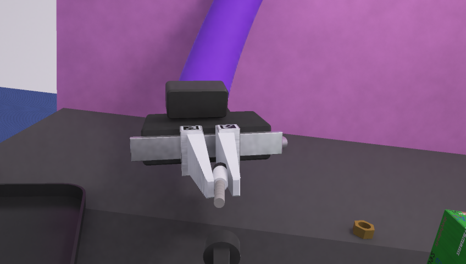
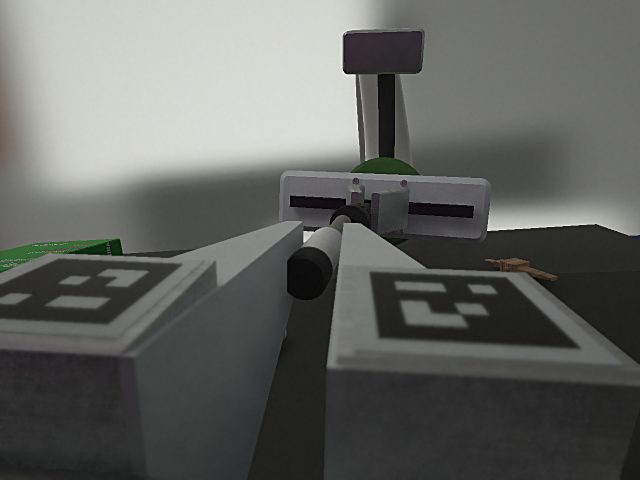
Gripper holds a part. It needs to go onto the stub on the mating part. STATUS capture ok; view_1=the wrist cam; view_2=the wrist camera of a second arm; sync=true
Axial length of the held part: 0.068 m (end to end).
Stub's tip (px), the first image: (219, 203)
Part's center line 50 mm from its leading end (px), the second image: (364, 215)

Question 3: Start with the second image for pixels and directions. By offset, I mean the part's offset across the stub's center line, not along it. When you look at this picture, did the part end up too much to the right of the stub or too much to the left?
left

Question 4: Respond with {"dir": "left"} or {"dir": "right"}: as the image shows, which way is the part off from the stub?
{"dir": "left"}
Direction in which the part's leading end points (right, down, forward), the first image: [0.00, -0.35, 0.94]
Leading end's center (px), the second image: (348, 225)
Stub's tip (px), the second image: (342, 223)

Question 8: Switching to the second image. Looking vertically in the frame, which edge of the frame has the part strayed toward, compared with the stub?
The bottom edge
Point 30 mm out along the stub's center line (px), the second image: (354, 207)
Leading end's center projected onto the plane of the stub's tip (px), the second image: (336, 244)

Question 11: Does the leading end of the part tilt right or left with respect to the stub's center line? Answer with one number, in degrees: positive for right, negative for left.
-1.1

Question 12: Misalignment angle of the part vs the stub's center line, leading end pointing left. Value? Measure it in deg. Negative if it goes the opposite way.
1.1
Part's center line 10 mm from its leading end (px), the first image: (221, 259)
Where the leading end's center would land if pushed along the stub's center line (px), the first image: (222, 215)
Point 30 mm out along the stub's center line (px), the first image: (218, 231)
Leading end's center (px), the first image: (222, 244)

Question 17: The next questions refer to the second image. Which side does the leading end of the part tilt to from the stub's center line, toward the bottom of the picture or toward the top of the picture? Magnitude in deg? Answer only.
Up, 6.6°

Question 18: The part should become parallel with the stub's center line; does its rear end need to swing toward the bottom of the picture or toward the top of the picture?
Up

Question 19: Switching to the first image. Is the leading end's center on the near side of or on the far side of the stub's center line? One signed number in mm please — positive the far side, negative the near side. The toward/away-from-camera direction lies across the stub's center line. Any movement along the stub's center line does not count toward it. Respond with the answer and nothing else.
7.2

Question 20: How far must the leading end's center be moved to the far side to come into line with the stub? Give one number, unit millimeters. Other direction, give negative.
-7.2
